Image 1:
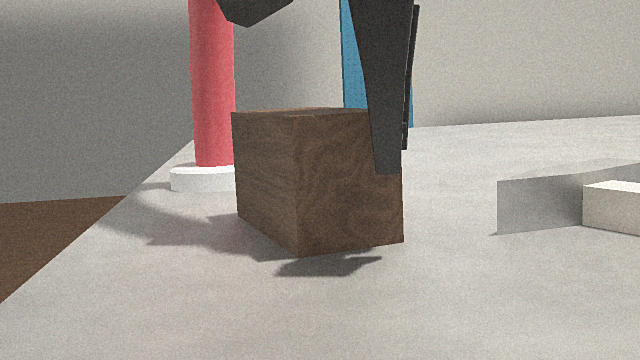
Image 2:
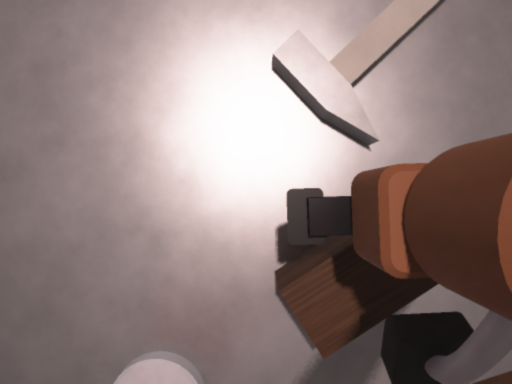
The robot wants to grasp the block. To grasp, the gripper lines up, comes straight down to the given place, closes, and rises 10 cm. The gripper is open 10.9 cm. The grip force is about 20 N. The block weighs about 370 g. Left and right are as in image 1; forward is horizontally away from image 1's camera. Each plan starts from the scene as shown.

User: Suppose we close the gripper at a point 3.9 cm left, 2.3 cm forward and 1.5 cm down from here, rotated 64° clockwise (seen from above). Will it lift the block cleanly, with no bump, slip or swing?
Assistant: Yes.

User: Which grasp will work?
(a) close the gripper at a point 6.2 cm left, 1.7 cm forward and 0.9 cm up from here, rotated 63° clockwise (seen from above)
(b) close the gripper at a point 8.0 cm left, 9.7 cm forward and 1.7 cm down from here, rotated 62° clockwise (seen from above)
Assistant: (a)

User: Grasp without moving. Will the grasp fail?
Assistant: Yes
